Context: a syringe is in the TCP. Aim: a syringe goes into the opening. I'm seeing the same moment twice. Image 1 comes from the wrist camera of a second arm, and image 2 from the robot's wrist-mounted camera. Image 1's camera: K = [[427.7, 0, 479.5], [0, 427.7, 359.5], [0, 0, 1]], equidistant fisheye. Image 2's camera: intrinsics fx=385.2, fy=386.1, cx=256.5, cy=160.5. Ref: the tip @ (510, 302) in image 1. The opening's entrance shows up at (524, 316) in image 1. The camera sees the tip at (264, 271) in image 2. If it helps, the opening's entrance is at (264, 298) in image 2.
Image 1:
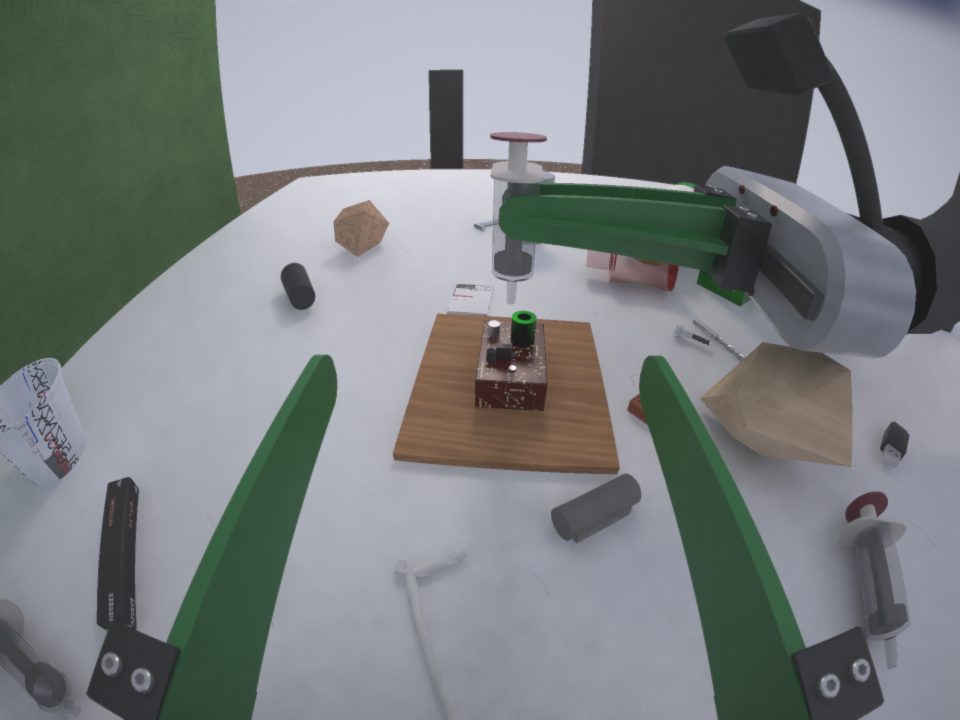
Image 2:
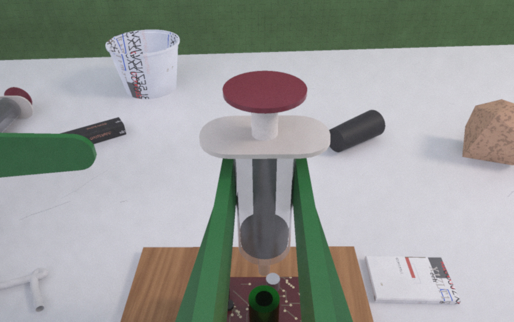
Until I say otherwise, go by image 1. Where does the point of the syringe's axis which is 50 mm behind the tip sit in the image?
(515, 203)
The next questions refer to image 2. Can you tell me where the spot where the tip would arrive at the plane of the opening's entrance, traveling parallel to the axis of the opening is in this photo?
(264, 283)
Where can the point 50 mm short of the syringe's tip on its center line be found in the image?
(264, 173)
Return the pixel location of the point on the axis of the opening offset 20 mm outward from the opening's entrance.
(264, 266)
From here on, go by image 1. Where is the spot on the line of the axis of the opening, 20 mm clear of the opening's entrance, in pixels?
(526, 280)
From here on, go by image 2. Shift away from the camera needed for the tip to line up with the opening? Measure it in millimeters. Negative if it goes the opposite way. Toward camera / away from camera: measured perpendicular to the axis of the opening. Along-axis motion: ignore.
-7.1
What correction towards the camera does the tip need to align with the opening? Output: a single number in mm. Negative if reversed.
7.1
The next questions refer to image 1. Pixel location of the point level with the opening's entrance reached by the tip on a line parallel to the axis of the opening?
(510, 315)
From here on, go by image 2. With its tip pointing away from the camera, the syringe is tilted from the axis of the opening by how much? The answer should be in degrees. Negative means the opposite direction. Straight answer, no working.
0
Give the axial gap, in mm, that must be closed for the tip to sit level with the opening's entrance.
7.9 mm
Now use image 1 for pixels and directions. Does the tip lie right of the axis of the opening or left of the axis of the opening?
Left
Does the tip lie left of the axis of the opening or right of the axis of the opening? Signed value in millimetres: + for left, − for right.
7.1
